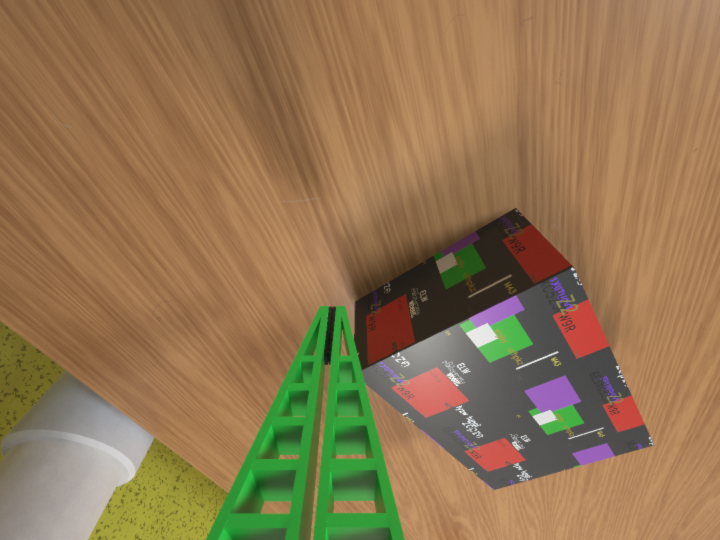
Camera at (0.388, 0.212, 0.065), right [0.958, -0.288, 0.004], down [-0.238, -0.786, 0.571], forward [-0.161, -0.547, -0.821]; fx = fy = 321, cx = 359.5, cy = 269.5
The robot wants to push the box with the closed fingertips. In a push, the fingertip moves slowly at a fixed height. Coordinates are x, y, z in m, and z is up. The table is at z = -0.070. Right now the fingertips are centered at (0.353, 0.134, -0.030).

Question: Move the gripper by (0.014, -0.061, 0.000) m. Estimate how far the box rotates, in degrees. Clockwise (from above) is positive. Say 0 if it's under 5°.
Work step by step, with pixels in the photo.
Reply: The push goes from (332, 311) to (401, 394).
In the photo, it goes mostly down.
The center of mass is at (502, 372). Projected to the push's height, it's at (514, 399).
The push's line passes left of the center of mass.
Pushing down, left of the center of mass, turns it counterclockwise.
Answer: -15

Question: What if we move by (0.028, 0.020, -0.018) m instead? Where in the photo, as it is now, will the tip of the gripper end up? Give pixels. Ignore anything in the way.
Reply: (385, 226)
